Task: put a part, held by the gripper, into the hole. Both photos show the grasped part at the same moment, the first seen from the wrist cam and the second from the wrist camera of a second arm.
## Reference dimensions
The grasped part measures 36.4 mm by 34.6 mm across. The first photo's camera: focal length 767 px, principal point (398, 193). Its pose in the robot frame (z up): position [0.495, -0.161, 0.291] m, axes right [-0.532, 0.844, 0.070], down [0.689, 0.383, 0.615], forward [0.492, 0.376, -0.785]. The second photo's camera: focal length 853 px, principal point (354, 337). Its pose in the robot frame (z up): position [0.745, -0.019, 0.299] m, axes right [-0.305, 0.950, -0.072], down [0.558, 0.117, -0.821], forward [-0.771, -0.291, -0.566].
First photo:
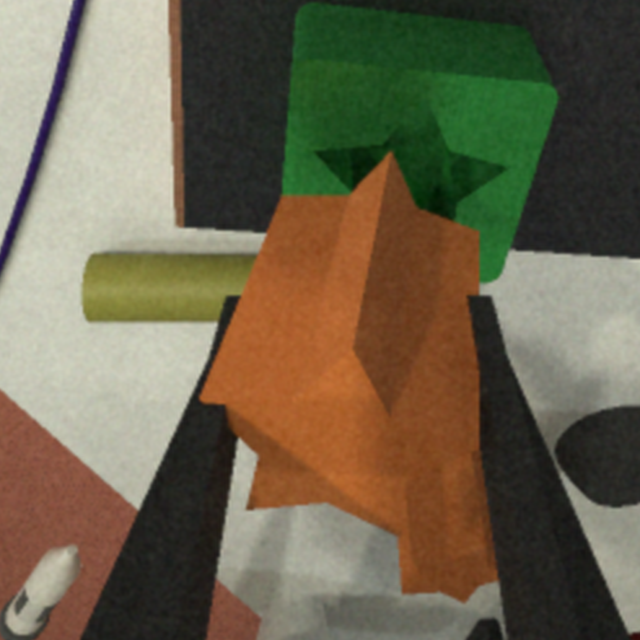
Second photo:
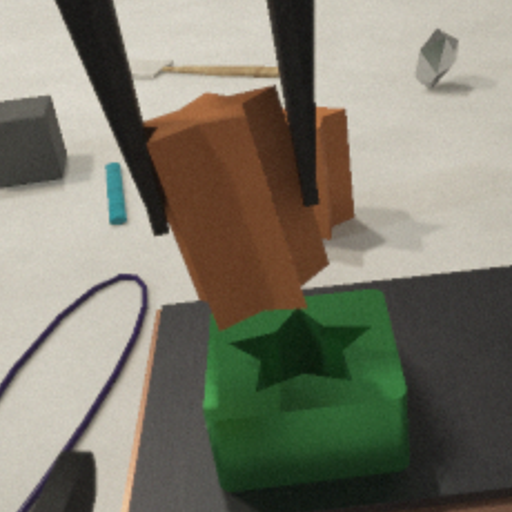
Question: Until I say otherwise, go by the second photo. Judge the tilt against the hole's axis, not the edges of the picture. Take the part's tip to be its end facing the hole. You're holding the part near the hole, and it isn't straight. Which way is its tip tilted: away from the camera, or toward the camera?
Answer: toward
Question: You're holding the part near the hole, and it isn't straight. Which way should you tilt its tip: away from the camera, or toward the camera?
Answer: away
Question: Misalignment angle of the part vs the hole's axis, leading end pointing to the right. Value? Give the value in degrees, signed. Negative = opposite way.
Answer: 10
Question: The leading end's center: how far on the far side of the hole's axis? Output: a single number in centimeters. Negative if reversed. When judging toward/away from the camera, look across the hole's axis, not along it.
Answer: 0.11
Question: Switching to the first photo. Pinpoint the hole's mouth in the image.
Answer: (408, 185)
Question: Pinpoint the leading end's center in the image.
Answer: (376, 239)
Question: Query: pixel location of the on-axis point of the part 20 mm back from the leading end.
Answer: (362, 310)
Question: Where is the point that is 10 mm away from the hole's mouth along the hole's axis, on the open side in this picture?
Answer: (412, 216)
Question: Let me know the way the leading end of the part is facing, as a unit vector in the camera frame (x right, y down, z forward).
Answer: [0.09, -0.53, 0.85]
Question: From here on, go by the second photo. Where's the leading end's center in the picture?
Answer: (263, 291)
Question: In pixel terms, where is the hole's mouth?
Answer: (301, 348)
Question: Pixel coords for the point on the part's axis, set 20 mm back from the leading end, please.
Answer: (239, 223)
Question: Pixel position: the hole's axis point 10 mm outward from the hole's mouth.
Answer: (297, 317)
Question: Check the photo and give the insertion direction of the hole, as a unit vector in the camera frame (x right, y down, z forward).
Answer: [0.07, 0.82, 0.57]
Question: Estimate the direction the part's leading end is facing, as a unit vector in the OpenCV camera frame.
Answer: [0.25, 0.83, 0.49]
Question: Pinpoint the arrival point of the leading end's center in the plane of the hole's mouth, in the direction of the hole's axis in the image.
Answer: (272, 349)
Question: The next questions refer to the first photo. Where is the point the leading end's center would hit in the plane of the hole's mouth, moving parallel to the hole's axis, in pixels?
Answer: (371, 179)
